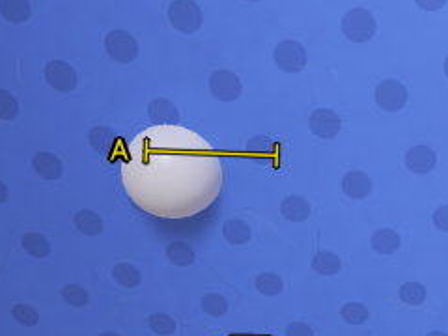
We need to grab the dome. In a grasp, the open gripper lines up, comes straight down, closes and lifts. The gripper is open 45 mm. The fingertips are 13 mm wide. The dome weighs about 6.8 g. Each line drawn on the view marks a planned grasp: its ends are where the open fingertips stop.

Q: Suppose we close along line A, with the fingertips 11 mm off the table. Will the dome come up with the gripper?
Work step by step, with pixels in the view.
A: Open fingertips: (146, 150) and (276, 155)
Way in: a finger hits the dome at (140, 174).
Answer: No.
